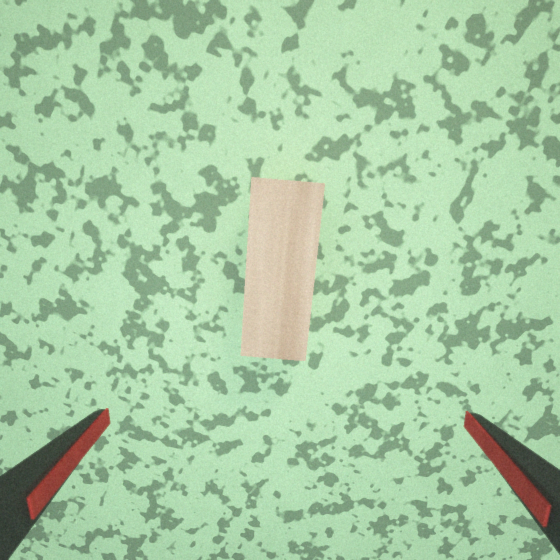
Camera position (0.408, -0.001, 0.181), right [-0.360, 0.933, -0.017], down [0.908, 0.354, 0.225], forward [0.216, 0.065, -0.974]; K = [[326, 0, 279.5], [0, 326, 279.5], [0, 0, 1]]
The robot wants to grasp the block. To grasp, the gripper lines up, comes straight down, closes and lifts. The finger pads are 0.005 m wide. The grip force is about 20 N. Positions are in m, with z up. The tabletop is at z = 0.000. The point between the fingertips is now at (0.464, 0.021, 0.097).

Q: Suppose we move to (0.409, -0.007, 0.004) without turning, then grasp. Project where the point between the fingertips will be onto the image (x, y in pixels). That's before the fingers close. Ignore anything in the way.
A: (274, 202)

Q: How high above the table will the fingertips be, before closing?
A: 0.004 m

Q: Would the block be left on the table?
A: No
